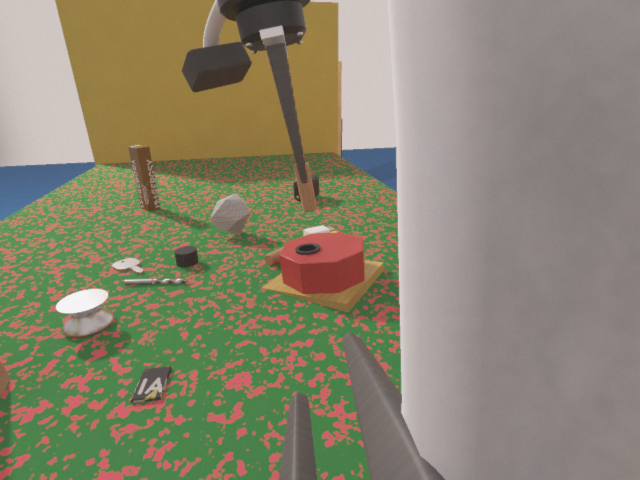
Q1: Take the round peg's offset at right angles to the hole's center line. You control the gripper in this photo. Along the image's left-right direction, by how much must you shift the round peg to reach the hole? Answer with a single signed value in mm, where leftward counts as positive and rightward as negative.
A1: +6.1 mm

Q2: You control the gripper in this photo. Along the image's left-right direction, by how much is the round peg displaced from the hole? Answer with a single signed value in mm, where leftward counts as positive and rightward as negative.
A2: -6.1 mm

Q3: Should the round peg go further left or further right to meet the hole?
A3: left

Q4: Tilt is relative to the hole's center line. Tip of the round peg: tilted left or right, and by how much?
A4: Right by 6.0°

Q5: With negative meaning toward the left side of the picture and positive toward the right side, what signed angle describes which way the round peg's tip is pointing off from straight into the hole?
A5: +6.0°
